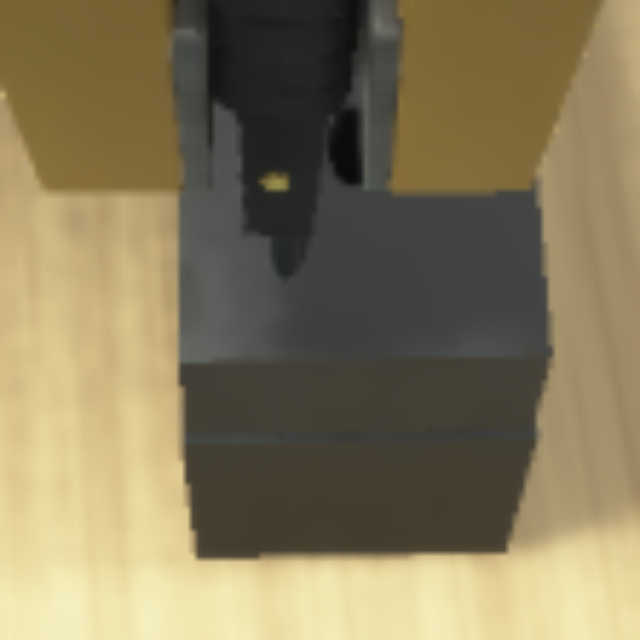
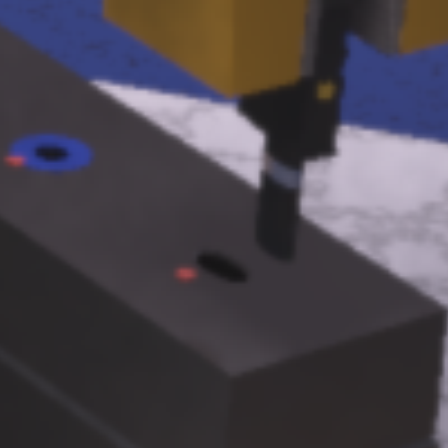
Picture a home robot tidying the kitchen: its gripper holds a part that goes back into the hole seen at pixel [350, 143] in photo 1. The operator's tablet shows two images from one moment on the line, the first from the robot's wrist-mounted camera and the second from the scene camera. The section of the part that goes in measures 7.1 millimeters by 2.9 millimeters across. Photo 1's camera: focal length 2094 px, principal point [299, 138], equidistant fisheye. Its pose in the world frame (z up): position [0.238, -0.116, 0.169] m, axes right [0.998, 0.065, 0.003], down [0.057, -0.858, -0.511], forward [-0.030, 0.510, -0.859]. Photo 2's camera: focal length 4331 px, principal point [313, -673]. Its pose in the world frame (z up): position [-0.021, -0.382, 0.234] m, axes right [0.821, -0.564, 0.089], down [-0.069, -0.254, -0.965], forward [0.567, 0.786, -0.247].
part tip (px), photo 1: [290, 240]
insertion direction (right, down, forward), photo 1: [0.00, 0.51, 0.86]
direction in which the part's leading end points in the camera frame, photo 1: [0.00, 0.50, 0.87]
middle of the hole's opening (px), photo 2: [221, 265]
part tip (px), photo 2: [274, 248]
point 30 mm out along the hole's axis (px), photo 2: [244, 16]
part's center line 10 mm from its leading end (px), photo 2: [283, 163]
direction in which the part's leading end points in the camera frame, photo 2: [-0.09, 0.96, 0.27]
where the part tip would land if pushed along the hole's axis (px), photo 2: [266, 332]
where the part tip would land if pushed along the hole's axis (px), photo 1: [290, 297]
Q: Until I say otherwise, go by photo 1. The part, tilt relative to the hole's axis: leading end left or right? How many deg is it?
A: 0 deg
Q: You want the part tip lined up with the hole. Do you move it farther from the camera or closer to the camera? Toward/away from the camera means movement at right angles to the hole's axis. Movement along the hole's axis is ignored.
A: farther
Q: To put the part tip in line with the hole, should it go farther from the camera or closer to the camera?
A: farther
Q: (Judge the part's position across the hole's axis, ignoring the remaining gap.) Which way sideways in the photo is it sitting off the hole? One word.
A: left
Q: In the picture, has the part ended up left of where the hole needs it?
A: Yes
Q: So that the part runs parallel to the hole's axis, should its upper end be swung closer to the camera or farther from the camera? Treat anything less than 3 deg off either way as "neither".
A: neither
